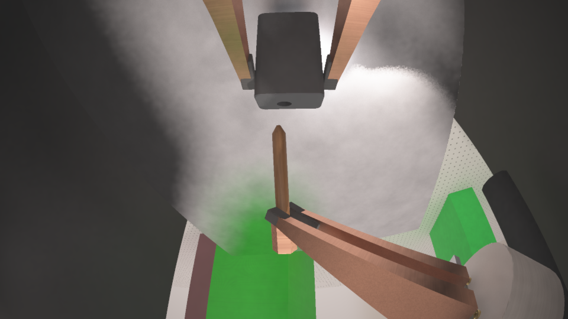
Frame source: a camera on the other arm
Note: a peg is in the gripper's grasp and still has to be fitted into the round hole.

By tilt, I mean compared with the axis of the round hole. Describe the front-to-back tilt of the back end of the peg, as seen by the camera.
Leaning away from the camera
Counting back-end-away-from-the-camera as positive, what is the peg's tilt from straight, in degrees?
5 degrees
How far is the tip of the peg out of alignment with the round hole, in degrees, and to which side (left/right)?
2 degrees, left
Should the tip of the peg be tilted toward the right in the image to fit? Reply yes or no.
yes
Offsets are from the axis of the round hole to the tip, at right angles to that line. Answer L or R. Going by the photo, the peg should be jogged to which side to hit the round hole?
R
